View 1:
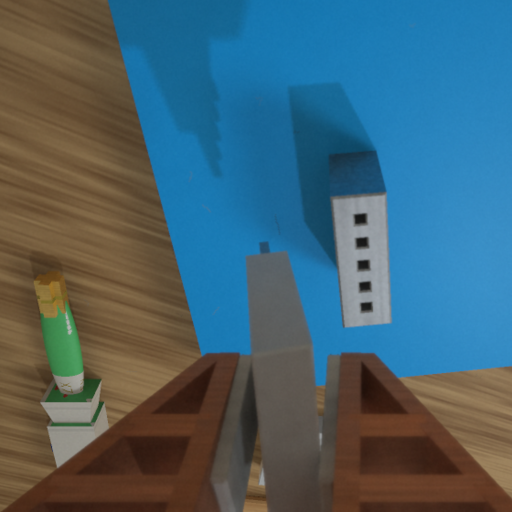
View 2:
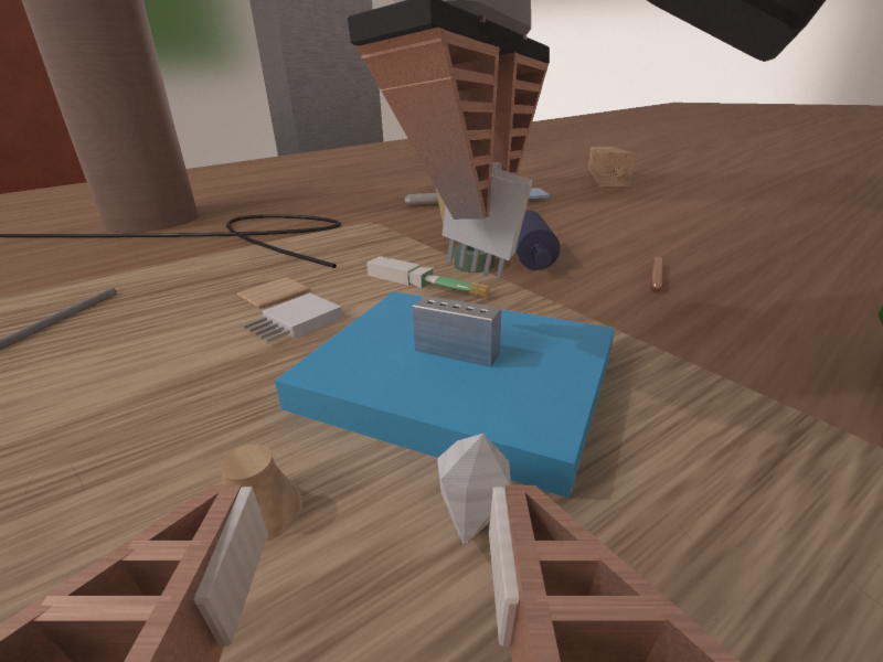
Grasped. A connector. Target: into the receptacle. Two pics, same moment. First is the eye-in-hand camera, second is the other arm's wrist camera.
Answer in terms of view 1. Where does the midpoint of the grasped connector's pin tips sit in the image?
[269, 300]

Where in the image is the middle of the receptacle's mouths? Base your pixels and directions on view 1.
[363, 265]

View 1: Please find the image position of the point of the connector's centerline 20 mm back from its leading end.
[278, 362]

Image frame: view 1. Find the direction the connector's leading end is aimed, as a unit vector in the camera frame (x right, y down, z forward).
[-0.24, -0.22, 0.95]

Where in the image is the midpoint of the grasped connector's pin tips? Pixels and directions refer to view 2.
[473, 270]

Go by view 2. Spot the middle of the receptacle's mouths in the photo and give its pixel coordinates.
[456, 306]

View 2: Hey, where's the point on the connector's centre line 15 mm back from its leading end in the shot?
[479, 236]

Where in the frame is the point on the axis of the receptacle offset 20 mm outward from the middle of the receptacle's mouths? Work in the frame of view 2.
[455, 252]

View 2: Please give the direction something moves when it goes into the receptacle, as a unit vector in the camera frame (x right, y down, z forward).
[0.03, 0.88, 0.48]

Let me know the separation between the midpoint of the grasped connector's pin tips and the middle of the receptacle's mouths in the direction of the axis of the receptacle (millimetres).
7.3

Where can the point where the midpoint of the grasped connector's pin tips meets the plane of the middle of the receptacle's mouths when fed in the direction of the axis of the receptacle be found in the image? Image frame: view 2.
[473, 288]

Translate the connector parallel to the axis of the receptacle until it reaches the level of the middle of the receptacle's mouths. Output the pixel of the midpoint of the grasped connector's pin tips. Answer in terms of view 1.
[272, 275]

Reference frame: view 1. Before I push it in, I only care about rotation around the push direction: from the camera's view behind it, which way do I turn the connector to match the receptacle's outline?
Counterclockwise

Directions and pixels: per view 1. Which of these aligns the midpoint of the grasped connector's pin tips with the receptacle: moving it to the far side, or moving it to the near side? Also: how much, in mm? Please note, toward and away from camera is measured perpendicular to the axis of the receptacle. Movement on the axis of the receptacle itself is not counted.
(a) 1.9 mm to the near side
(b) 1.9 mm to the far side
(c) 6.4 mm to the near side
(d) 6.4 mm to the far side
a

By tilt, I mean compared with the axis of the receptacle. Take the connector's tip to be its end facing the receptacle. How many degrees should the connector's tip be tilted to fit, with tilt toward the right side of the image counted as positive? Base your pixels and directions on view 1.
9°

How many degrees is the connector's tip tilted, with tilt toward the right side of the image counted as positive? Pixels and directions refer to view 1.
-9°

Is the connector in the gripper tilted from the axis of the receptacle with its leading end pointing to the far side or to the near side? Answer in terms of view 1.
Far side

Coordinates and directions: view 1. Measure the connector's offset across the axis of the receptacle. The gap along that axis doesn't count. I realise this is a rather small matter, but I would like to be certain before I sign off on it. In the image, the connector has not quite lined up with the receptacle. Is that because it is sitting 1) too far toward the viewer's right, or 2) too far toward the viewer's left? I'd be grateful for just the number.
2

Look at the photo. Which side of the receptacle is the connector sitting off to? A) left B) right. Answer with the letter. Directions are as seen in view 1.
A

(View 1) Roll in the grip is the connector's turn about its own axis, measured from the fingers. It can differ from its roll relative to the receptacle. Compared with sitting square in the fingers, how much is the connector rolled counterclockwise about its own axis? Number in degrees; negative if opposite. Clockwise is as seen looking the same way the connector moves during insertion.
2
